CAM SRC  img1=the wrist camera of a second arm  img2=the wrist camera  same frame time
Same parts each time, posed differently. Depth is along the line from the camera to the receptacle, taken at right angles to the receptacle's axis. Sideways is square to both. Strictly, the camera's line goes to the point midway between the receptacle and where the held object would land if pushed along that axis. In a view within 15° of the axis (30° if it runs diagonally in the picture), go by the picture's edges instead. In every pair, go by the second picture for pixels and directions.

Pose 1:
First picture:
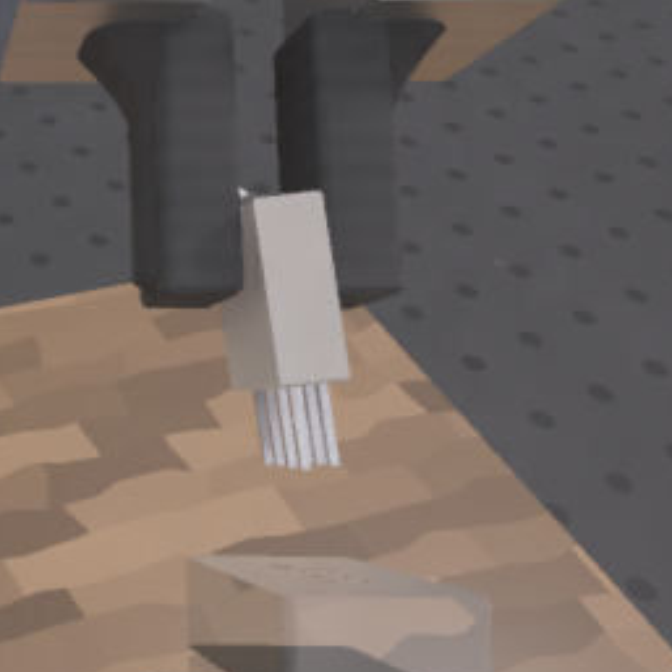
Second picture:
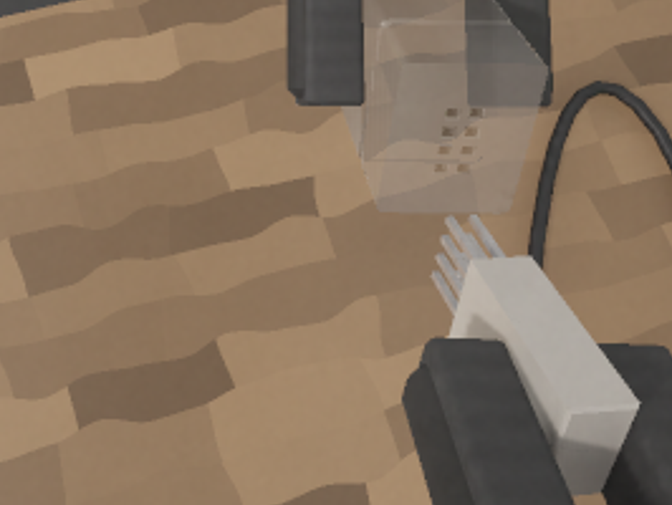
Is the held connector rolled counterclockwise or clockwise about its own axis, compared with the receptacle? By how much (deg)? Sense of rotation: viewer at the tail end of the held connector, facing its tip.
1 degree clockwise
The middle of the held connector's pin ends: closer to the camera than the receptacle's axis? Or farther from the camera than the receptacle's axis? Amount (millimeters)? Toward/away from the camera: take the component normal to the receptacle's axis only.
5.1 mm farther
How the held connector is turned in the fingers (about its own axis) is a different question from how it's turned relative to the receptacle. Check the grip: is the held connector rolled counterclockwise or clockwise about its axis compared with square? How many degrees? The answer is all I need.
0 degrees
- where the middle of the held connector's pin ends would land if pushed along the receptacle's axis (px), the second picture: (428, 191)
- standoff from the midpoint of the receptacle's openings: 8.9 mm

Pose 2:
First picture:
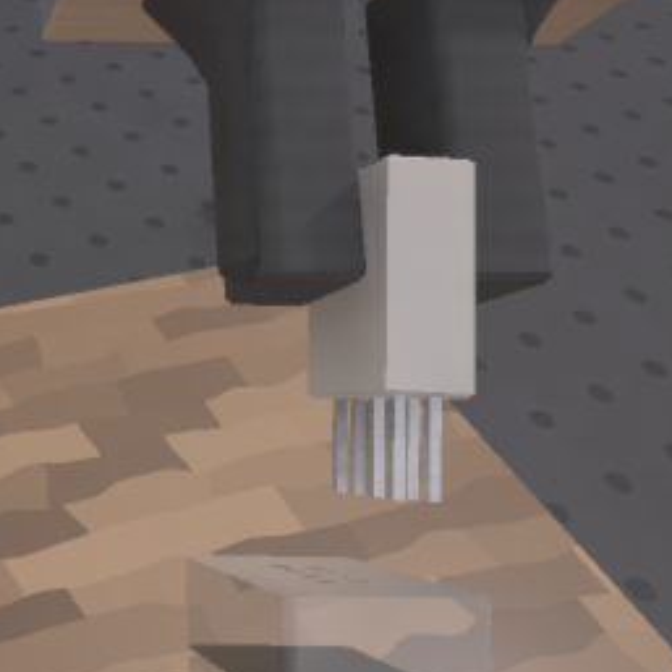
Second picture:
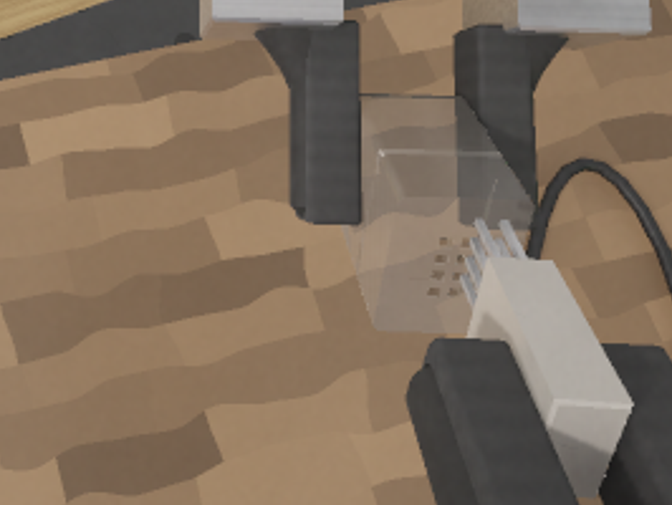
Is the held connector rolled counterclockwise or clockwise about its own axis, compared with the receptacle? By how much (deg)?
0 degrees
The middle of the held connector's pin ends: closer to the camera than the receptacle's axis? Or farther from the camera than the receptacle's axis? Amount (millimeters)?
8.0 mm closer
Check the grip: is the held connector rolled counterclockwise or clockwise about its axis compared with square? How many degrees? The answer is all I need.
0 degrees
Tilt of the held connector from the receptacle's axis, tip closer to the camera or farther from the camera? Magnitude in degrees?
1 degree farther
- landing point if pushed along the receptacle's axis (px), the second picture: (460, 207)
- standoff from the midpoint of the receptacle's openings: 7.1 mm
